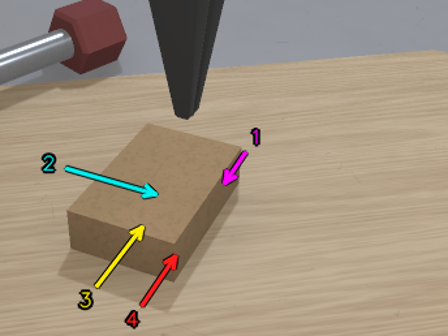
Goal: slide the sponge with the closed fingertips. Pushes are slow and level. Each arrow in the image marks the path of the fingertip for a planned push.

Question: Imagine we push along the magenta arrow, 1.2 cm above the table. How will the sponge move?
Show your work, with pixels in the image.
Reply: The push goes from (245, 153) to (225, 182).
In the image, it goes mostly down.
The center of mass is at (159, 195).
The push's line passes right of the center of mass.
Pushing down, right of the center of mass, turns it clockwise.
Answer: It slides, and turns clockwise by about 10° (seen from above).
